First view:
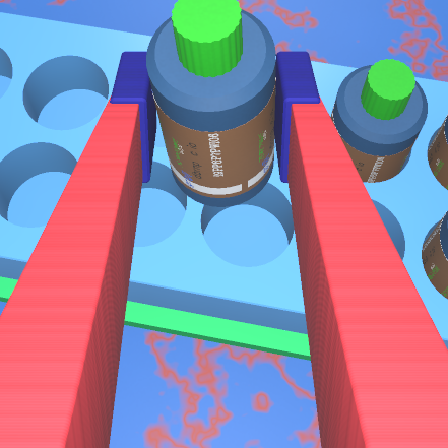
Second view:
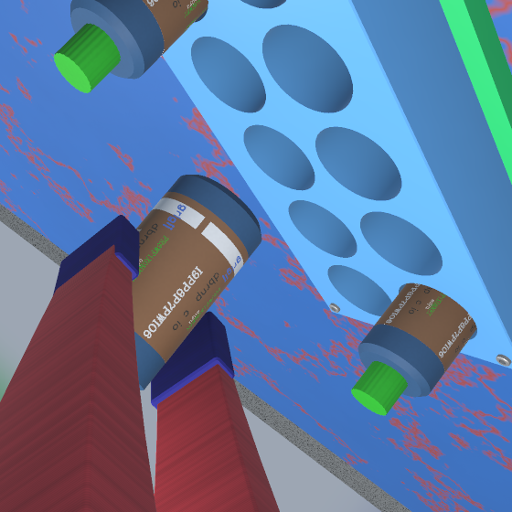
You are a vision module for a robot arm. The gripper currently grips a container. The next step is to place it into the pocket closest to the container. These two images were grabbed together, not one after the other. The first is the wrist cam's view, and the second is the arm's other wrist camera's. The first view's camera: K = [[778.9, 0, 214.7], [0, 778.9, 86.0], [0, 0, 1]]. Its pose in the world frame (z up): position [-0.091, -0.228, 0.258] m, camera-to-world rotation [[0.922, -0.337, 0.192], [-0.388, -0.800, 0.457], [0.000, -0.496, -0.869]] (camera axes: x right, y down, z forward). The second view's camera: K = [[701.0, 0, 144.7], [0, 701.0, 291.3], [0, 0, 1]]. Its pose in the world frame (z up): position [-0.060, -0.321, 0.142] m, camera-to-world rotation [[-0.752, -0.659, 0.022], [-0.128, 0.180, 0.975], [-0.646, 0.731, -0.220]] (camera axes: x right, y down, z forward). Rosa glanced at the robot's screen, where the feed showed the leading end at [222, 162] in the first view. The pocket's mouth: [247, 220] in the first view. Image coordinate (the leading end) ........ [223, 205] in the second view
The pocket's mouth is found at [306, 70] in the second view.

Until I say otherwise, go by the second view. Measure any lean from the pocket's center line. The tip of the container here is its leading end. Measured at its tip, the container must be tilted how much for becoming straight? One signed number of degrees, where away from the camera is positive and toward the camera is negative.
+3°
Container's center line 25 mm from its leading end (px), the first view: [217, 114]

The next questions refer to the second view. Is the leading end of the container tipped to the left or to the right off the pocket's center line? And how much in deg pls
2 degrees left

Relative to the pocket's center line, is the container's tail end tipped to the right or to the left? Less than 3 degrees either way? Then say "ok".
ok
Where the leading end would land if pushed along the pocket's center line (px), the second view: [321, 94]
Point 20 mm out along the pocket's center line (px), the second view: [259, 122]

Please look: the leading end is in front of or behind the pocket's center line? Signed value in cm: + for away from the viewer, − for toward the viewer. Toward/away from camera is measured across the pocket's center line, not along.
0.33
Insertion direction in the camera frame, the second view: [0.65, -0.73, 0.22]
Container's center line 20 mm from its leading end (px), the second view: [175, 264]
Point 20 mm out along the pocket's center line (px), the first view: [250, 196]
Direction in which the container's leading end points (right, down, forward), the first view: [0.06, 0.53, 0.85]
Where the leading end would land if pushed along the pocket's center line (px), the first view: [221, 219]

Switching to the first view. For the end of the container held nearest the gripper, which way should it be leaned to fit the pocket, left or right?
right

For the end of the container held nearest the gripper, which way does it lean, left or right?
left
